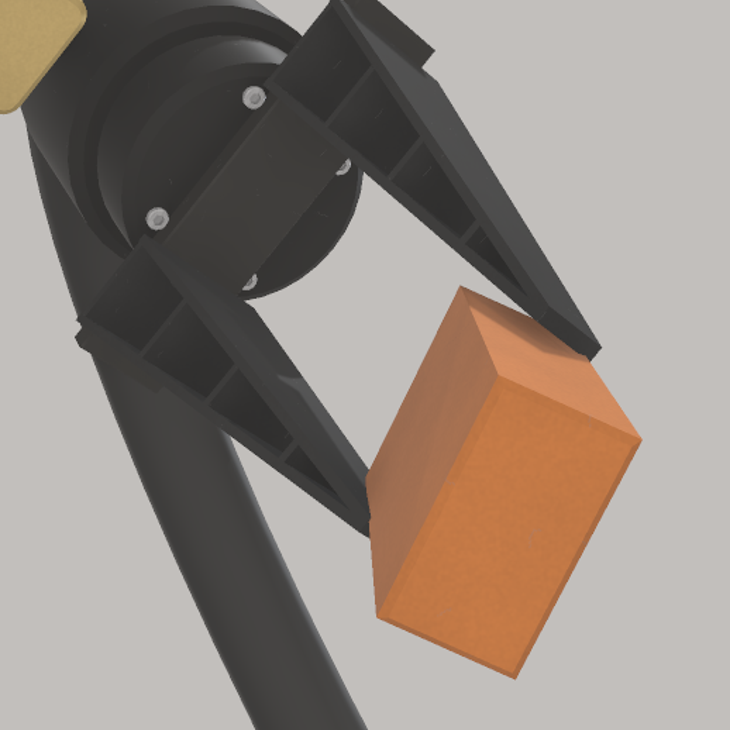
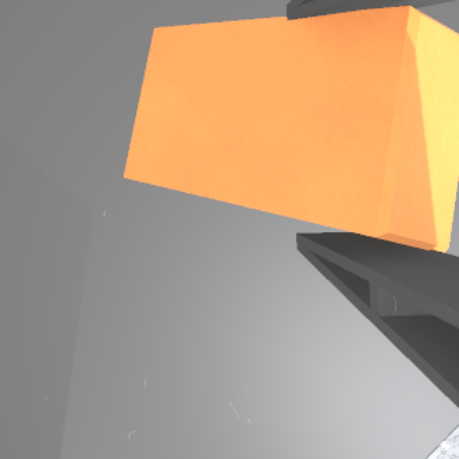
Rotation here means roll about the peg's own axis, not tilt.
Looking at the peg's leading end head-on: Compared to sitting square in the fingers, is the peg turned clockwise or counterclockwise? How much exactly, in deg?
Counterclockwise, 14.3°
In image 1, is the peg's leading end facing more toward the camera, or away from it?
Toward
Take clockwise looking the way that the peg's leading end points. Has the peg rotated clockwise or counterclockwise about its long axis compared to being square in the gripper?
Clockwise
